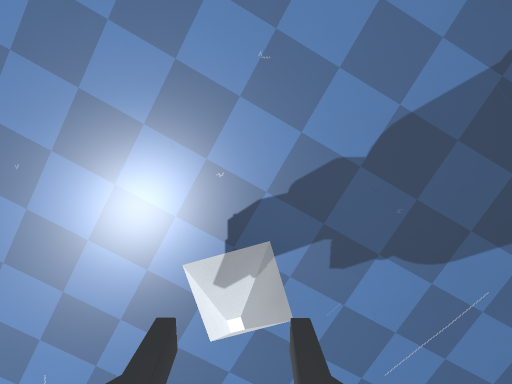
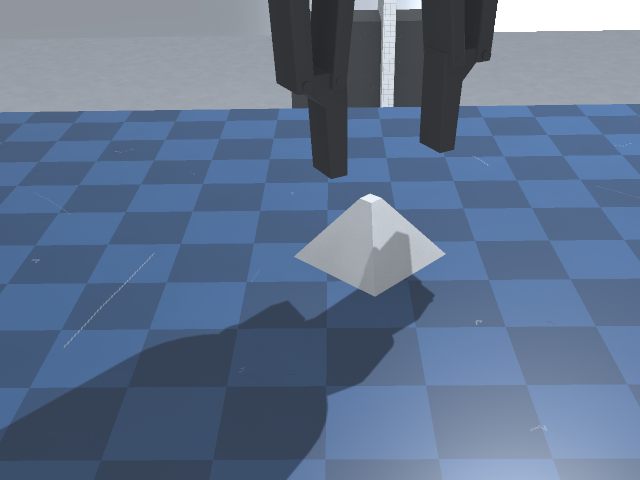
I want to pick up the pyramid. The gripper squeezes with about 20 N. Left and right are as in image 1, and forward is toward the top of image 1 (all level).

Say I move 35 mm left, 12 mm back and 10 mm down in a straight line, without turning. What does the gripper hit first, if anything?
Nothing
